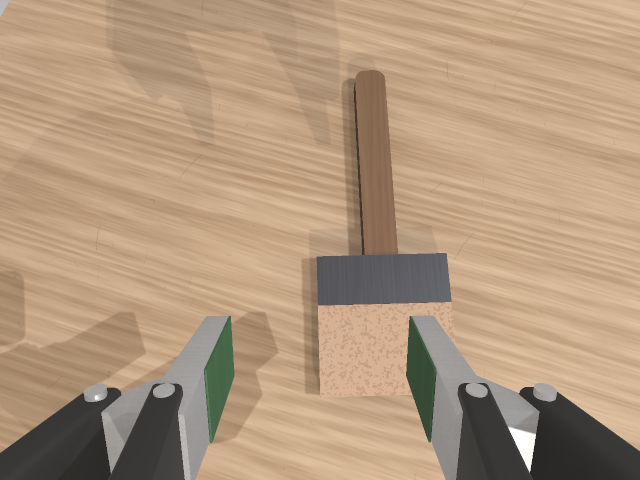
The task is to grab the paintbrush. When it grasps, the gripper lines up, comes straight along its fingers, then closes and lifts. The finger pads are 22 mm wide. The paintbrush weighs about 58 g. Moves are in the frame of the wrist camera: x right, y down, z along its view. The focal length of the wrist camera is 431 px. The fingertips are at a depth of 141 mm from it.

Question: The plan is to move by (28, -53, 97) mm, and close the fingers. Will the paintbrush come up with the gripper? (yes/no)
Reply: yes

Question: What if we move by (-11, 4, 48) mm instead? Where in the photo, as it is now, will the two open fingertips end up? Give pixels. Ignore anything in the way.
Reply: (229, 328) and (359, 328)

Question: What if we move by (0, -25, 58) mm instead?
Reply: (258, 261) and (381, 261)
